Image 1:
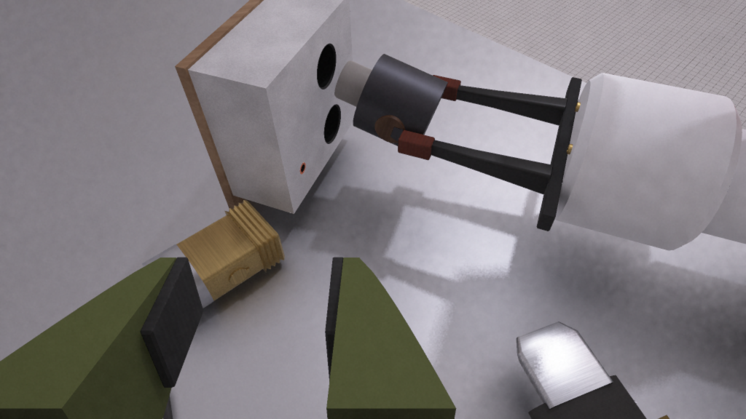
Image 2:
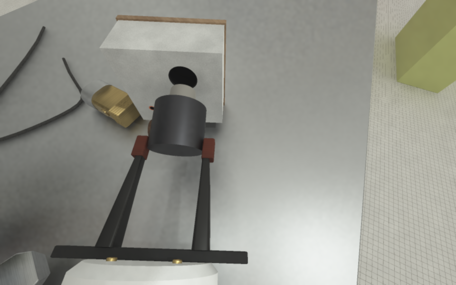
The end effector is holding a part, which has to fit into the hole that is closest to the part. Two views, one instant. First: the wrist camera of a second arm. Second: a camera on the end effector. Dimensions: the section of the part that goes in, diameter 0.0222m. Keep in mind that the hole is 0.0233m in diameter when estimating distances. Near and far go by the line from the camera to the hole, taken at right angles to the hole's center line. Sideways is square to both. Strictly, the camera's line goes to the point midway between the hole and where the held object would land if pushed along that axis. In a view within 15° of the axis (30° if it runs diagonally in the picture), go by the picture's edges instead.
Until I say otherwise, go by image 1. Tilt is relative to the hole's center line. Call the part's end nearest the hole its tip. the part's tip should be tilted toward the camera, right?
no
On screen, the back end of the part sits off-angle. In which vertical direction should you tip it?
Up
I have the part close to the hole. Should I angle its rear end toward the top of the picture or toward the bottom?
Top
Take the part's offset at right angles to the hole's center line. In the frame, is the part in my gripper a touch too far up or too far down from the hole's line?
down
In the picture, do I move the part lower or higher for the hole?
Move it higher in the picture.
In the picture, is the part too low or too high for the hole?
It's too low in the picture.
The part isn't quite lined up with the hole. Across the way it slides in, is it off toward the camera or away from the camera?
away
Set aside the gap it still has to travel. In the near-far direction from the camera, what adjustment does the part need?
Move it nearer the camera.
